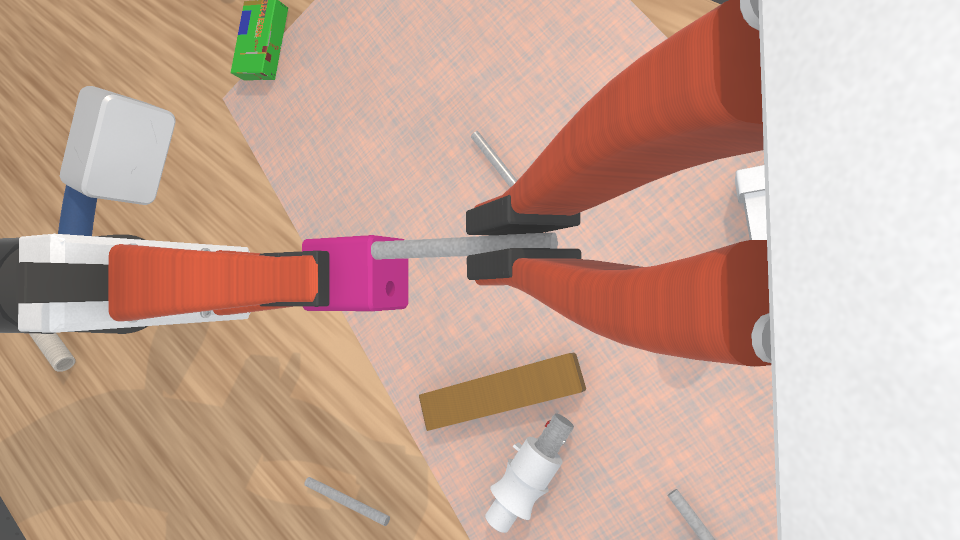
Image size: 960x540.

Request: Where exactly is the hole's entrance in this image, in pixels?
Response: (390, 288)
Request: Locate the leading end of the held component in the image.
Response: (376, 250)
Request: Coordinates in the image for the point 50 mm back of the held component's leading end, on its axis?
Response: (533, 243)
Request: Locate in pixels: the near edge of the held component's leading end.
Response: (370, 250)
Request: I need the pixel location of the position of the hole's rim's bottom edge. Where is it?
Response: (390, 296)
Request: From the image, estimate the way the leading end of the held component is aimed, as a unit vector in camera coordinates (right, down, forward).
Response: [-0.89, 0.02, 0.45]
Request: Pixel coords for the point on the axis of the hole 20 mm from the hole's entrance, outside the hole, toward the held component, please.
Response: (441, 288)
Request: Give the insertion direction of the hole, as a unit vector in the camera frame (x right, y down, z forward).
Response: [-0.90, 0.02, 0.43]
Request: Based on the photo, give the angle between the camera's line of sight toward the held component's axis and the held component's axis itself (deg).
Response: 53°
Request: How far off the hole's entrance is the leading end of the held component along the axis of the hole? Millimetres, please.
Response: 12.0 mm
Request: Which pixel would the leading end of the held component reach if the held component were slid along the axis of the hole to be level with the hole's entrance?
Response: (344, 252)
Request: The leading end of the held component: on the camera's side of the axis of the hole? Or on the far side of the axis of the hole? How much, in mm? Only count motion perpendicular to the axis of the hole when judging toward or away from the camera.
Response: Camera's side, 24.0 mm
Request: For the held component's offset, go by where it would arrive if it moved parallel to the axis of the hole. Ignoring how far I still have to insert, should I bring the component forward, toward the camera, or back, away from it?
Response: I should bring it back.
